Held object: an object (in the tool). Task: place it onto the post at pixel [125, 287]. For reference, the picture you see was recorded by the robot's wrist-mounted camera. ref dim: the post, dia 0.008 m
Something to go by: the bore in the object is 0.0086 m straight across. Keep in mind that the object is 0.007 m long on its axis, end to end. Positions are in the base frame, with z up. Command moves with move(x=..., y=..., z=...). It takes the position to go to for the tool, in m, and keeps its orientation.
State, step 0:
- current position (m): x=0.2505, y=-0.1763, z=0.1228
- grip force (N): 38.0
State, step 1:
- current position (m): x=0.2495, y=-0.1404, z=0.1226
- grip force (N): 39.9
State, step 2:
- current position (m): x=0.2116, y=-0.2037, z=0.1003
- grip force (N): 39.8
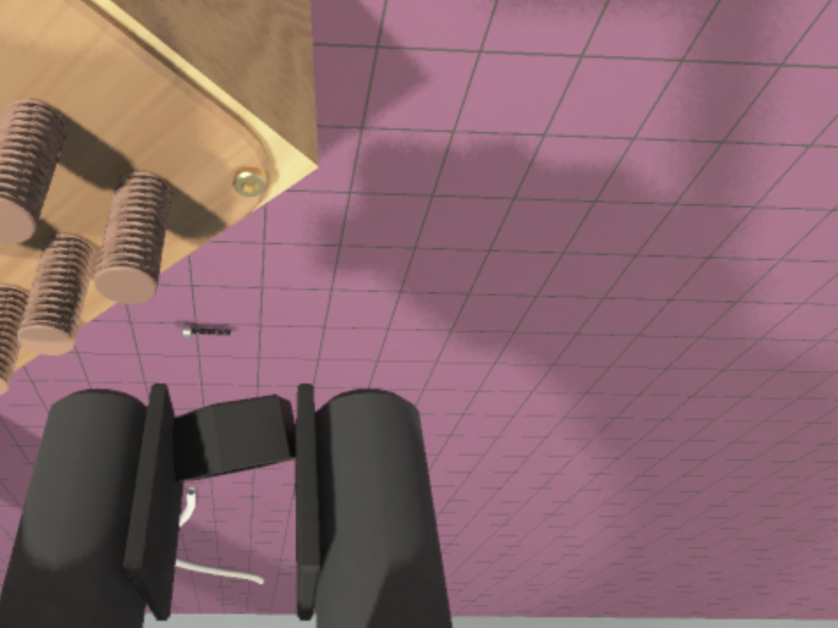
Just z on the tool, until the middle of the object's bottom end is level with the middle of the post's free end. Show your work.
Now at x=0.2116, y=-0.2037, z=0.1003
Move by x=0.0000, y=0.0000, z=-0.0137
x: 0.2116 + 0.0000 = 0.2116
y: -0.2037 + 0.0000 = -0.2037
z: 0.1003 - 0.0137 = 0.0866
So: move(x=0.2116, y=-0.2037, z=0.0866)

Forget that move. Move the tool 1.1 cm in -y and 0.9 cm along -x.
move(x=0.2026, y=-0.2147, z=0.1003)

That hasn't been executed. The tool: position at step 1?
x=0.2495, y=-0.1404, z=0.1226

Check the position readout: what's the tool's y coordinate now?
-0.2037
